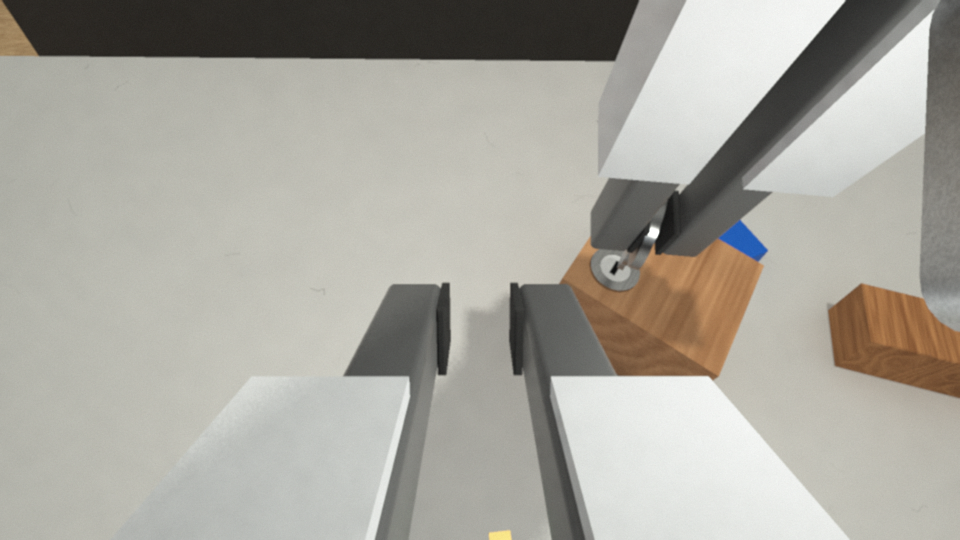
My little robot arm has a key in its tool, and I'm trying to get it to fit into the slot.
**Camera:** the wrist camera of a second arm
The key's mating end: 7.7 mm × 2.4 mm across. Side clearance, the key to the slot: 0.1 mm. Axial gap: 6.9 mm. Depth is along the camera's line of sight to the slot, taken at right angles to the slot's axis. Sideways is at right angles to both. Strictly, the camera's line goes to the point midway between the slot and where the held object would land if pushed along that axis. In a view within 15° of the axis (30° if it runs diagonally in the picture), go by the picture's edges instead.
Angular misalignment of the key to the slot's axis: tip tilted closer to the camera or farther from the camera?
Farther
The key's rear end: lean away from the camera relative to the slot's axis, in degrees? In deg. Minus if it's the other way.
-19
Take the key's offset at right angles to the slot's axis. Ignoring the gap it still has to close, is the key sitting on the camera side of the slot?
Yes
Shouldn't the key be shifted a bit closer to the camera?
No
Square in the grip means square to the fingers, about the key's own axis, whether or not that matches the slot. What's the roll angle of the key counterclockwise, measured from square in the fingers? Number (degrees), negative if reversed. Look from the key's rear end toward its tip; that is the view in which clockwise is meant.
-16
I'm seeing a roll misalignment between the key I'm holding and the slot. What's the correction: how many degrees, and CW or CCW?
13° CW
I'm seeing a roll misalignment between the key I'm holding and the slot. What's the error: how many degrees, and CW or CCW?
13° CCW
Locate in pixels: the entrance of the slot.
(615, 268)
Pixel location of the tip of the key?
(620, 265)
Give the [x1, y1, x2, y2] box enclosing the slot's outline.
[609, 260, 621, 275]
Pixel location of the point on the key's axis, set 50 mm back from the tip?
(652, 224)
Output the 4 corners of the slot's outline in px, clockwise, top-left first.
(616, 260), (621, 263), (614, 275), (609, 272)
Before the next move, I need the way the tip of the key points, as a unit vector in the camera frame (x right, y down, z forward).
[0.03, 0.27, 0.96]
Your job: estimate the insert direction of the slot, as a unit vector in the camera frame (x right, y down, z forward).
[-0.16, 0.50, 0.85]
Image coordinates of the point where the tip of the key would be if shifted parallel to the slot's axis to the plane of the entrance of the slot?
(614, 273)
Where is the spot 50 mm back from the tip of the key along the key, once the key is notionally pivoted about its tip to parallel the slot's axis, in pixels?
(674, 192)
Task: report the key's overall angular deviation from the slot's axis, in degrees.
19°
